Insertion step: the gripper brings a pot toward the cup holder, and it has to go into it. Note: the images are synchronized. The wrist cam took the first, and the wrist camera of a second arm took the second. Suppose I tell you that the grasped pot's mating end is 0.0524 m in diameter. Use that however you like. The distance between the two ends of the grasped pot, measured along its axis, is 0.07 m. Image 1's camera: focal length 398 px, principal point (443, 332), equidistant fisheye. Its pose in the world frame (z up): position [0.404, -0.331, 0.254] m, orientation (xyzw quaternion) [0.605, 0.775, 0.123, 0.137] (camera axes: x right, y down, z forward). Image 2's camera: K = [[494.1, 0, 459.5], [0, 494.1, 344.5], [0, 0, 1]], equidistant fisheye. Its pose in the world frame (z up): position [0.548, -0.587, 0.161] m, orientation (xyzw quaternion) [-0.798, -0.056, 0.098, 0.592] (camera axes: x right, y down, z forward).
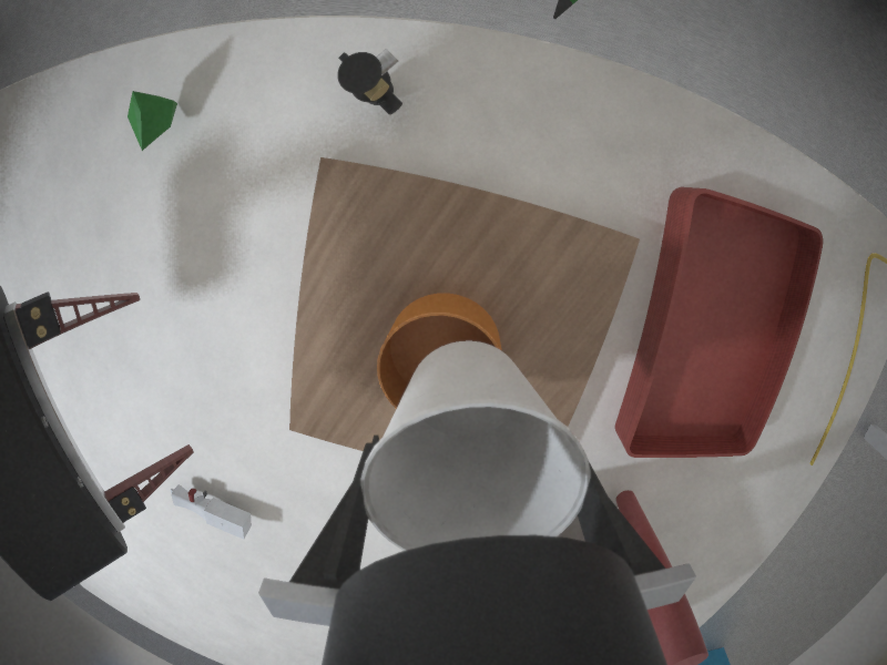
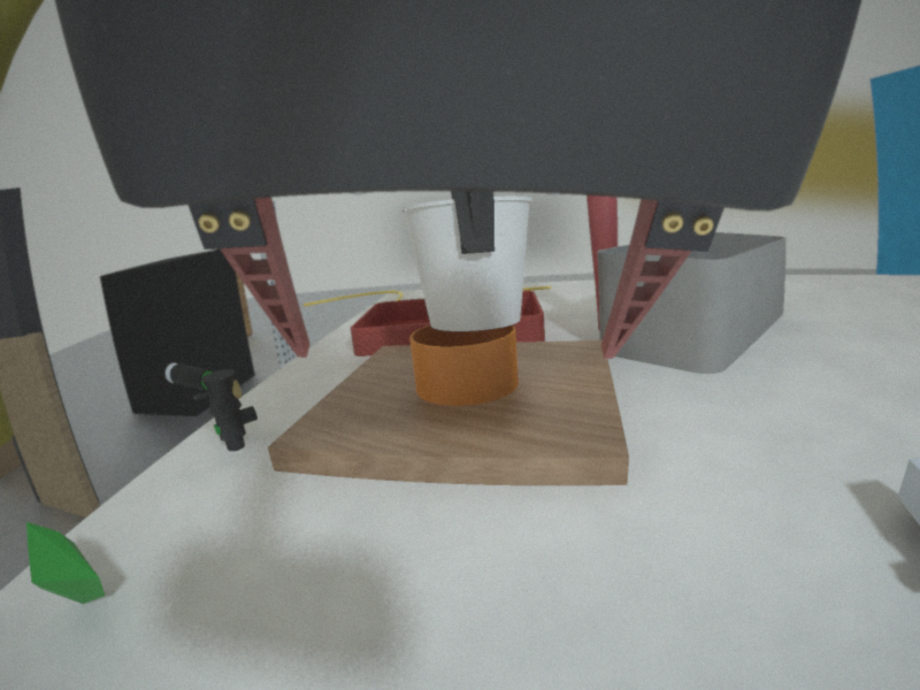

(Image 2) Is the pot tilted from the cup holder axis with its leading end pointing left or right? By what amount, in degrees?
Left, 1°
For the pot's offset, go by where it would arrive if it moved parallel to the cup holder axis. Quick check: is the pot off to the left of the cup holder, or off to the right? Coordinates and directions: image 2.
It's off to the right.
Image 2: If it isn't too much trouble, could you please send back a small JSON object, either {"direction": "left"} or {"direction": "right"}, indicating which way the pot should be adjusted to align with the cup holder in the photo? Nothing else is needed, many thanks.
{"direction": "left"}
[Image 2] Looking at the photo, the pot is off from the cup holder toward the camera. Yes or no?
No
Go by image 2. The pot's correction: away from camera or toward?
Toward the camera.
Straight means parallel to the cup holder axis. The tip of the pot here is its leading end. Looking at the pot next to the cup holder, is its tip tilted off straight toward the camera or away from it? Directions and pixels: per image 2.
Its tip is tilted off toward the camera.
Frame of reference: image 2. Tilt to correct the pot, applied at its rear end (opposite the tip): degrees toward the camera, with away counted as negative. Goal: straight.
4°
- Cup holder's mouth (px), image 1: (440, 374)
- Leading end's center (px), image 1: (466, 392)
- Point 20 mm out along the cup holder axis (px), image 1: (436, 395)
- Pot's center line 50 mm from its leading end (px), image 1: (473, 461)
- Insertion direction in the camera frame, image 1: [0.06, -0.36, 0.93]
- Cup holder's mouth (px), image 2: (462, 331)
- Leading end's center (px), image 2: (475, 321)
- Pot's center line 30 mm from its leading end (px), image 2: (471, 271)
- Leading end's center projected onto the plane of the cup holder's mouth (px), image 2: (475, 324)
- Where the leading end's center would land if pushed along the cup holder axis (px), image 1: (466, 390)
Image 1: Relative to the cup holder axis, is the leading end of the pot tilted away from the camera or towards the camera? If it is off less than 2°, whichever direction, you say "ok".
ok
